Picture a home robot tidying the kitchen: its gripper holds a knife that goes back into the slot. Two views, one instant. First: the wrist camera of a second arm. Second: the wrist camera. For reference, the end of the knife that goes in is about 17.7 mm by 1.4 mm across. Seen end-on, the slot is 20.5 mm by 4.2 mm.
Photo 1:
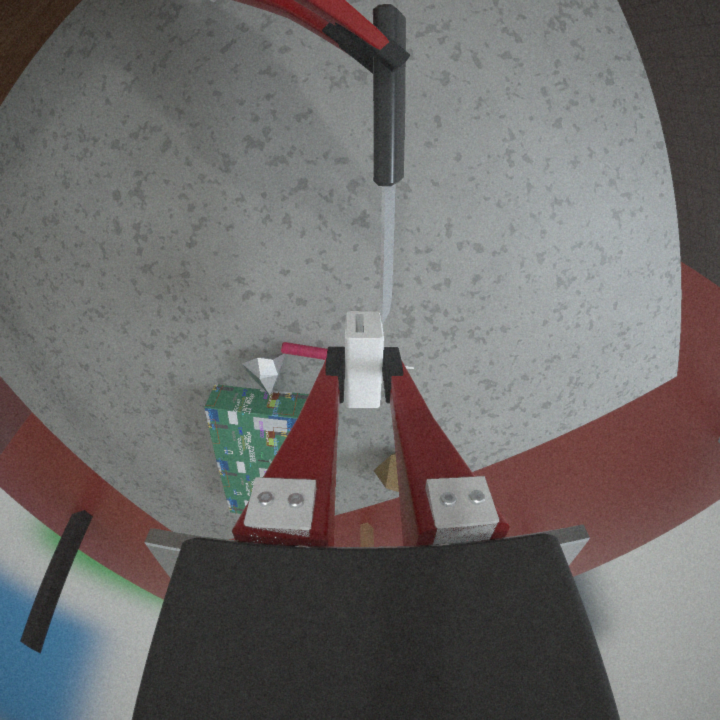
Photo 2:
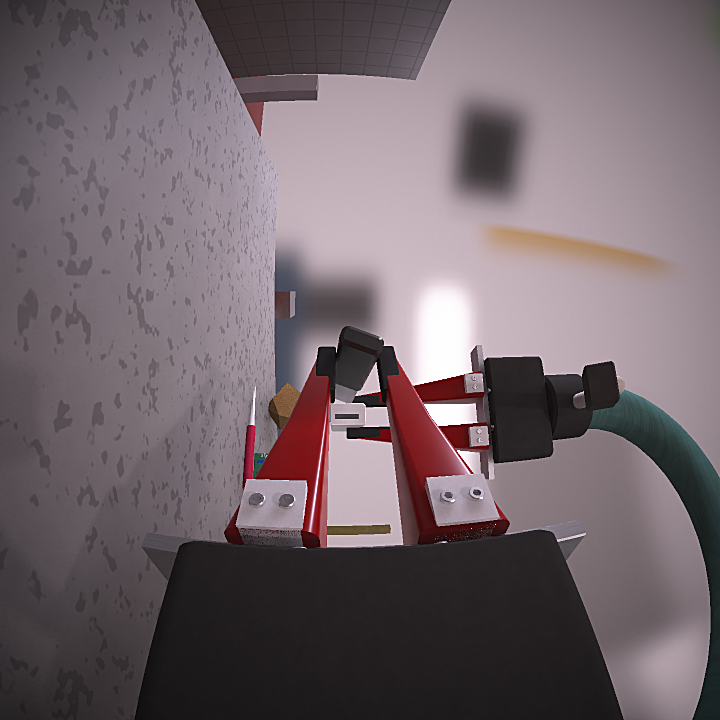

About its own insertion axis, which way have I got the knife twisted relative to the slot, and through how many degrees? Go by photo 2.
Clockwise, through 20 degrees.
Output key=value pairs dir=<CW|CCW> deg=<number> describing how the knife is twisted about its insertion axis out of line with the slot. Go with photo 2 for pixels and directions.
dir=CW deg=20
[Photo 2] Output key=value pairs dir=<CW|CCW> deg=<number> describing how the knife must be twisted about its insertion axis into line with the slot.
dir=CCW deg=20
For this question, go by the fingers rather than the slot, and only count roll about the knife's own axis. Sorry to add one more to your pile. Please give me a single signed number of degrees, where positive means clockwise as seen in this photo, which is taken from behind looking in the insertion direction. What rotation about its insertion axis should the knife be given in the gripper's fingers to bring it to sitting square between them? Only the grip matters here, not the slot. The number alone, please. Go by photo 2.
-20
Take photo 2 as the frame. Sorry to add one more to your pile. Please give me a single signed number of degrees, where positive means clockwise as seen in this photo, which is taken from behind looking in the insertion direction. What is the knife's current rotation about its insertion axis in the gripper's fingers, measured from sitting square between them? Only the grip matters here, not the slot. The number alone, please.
20
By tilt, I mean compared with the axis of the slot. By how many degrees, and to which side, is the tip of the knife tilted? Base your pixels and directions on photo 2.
3° to the left
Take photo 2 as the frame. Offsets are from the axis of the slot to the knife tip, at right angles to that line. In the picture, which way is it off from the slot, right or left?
left
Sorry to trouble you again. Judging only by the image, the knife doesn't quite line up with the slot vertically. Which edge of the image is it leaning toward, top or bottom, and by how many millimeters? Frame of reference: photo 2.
Top, 14 mm
